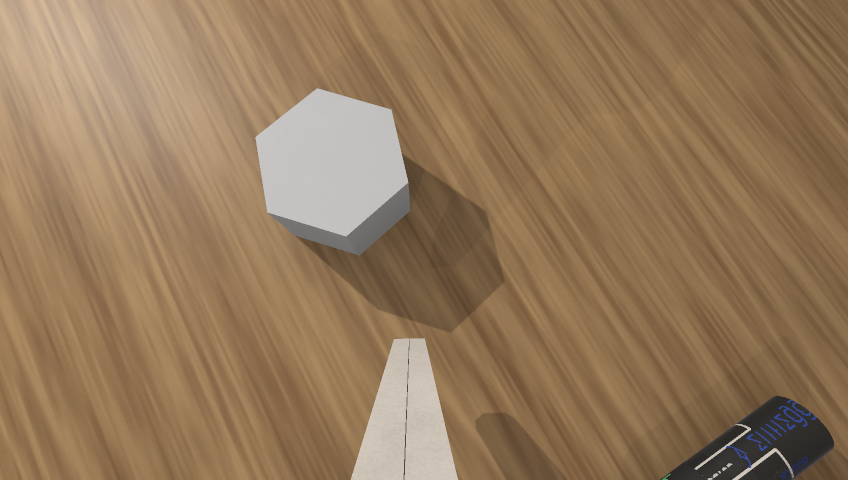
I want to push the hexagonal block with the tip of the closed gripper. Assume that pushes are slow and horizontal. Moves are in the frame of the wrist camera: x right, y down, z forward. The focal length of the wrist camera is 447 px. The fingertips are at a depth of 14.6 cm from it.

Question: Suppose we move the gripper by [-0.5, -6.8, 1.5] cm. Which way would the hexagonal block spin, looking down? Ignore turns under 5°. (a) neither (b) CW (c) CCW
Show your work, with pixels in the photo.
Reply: The push goes from [409, 346] to [397, 149].
In the photo, it goes mostly up.
The center of mass is at [339, 177]. Projected to the push's height, it's at [334, 167].
The push's line passes right of the center of mass.
Pushing up, right of the center of mass, turns it counterclockwise.
Answer: c
